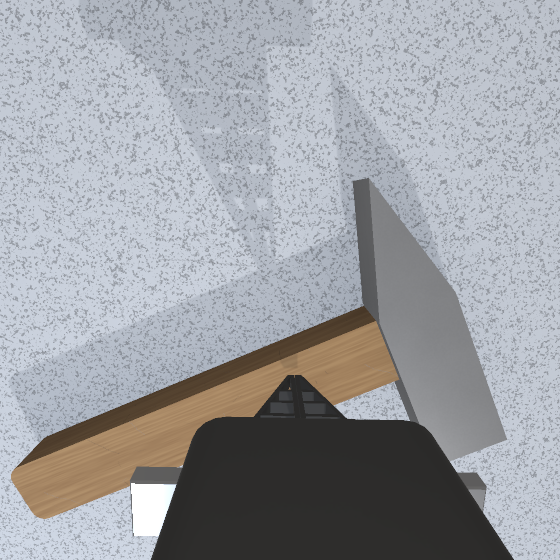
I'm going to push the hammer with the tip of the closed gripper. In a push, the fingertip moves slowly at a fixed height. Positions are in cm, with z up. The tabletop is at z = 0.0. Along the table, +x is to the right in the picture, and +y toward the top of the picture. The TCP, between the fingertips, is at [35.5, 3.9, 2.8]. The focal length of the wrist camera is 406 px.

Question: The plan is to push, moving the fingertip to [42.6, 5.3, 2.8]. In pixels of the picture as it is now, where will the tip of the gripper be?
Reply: [467, 347]

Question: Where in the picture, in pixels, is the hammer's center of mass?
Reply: [400, 345]

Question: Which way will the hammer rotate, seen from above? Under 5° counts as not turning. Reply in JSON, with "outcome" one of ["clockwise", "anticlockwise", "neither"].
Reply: {"outcome": "neither"}
